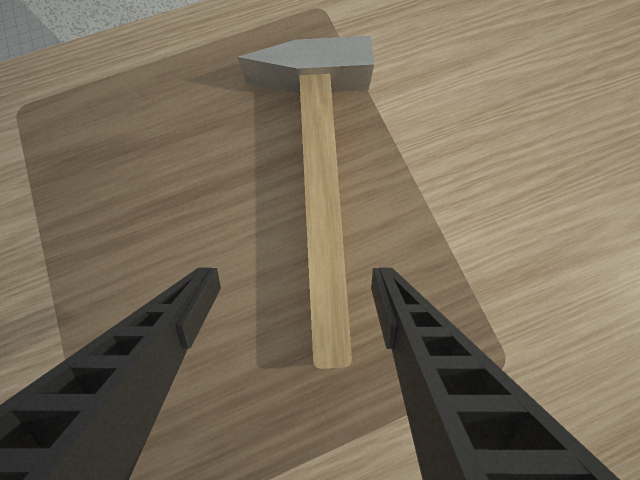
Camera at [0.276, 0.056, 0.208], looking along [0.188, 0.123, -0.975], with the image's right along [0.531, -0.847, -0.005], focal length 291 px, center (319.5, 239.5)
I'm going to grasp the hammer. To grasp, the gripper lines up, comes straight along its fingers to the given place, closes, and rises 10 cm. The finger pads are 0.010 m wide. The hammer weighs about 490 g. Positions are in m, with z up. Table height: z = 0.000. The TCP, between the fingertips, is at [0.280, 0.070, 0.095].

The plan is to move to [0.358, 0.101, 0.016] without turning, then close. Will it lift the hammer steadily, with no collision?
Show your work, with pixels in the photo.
Open fingertips: [287, 174] and [370, 173]
Their height above the table: 0.016 m
Way in: clear.
The fingers overlap it by 0.009 m from their tips.
Width at the pads: 0.024 m
Once gripped, the pads press on it about 5° from head-on.
Weight: about 490 g
Center of mass: [319, 82]
That's more twist than the pads can resist.
Answer: No

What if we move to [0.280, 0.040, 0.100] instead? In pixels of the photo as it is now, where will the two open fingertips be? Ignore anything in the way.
[282, 321] and [446, 321]

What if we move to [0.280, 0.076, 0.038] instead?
[244, 281] and [346, 281]

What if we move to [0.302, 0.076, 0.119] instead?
[220, 205] and [403, 205]

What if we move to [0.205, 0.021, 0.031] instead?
[250, 458] and [360, 459]

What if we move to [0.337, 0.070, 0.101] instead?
[298, 156] and [444, 156]

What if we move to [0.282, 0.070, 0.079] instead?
[235, 277] and [368, 277]

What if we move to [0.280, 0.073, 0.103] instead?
[206, 271] and [368, 271]

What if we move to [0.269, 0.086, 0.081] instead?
[185, 284] and [321, 284]
